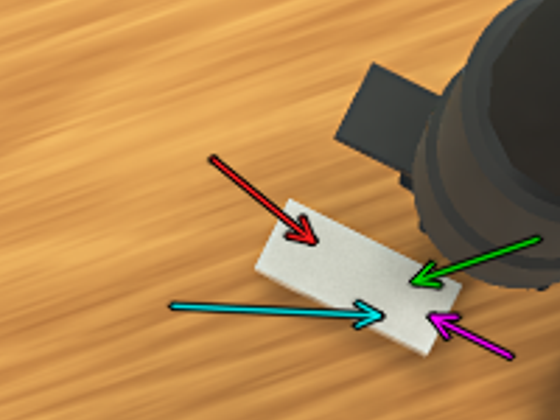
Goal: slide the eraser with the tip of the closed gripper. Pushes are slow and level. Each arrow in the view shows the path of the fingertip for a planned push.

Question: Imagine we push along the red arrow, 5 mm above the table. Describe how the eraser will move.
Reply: It slides along with almost no turn.
